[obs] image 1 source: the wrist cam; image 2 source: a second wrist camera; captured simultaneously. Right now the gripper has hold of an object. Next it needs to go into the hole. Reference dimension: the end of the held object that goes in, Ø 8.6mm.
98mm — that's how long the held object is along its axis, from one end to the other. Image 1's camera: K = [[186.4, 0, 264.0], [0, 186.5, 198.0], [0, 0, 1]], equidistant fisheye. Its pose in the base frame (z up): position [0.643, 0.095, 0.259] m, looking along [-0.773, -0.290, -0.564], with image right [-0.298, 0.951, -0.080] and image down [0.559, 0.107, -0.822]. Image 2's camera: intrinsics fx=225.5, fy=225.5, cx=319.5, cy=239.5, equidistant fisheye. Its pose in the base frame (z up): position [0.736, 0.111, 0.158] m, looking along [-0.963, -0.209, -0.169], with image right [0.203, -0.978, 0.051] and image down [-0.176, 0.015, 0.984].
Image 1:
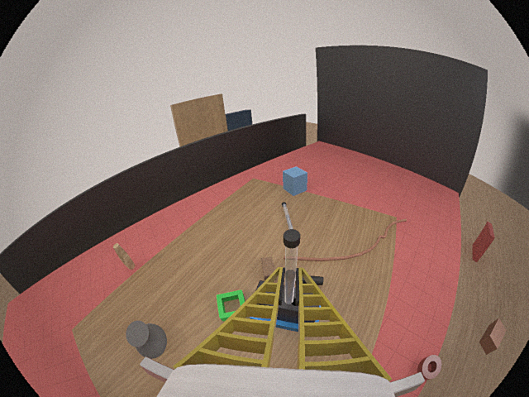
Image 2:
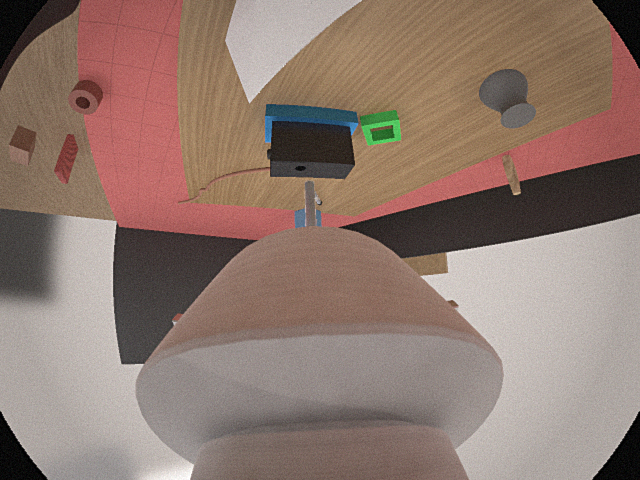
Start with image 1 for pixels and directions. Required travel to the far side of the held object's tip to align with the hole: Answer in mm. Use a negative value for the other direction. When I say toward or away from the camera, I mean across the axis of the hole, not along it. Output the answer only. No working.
6

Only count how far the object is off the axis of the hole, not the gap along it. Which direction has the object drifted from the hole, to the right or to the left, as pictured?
It has drifted to the left.

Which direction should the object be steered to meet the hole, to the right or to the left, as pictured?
It should be steered to the right.
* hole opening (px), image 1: (295, 302)
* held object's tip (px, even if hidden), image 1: (288, 300)
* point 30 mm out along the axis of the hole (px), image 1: (297, 290)
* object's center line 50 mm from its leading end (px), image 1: (290, 275)
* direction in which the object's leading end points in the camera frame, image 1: [0.08, 0.82, 0.56]
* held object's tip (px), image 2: (309, 181)
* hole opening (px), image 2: (300, 168)
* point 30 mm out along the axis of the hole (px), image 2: (301, 199)
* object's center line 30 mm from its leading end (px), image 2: (310, 215)
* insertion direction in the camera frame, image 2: [-0.05, -0.98, 0.17]
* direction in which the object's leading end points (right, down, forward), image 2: [-0.05, -0.98, 0.17]
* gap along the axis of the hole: 16 mm
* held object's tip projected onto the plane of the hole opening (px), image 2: (308, 165)
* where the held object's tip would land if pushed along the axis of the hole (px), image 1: (288, 306)
